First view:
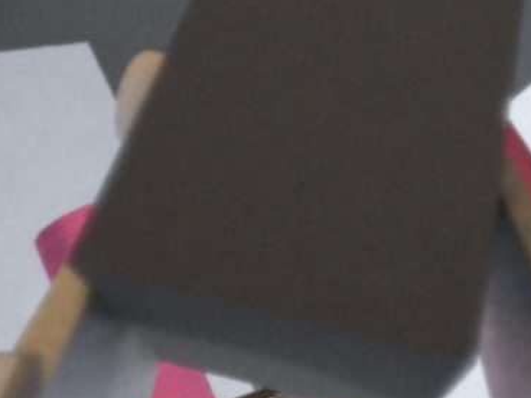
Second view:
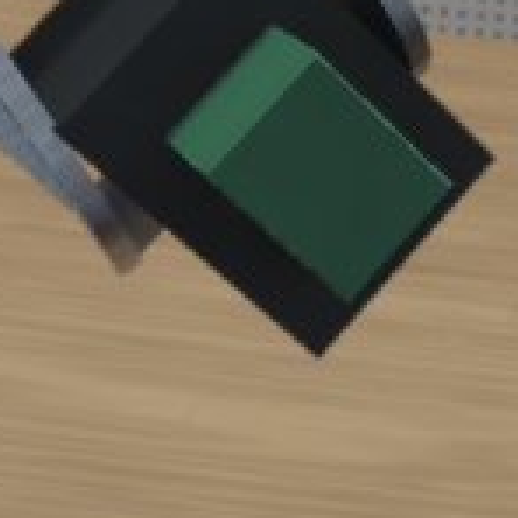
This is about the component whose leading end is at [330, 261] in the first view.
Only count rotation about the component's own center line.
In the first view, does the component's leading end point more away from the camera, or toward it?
away
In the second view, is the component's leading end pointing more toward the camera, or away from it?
toward
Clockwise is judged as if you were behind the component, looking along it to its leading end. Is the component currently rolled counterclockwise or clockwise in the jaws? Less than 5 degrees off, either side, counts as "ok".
clockwise
